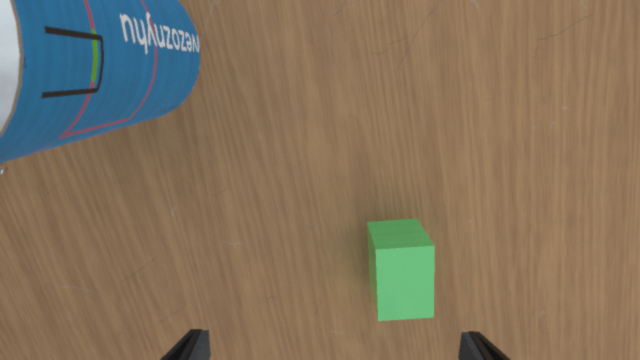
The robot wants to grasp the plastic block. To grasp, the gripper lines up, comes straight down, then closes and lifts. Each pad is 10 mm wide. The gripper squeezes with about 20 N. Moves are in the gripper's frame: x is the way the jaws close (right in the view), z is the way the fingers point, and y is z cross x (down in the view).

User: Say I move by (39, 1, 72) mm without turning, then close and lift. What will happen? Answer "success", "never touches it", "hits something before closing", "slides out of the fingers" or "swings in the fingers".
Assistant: success
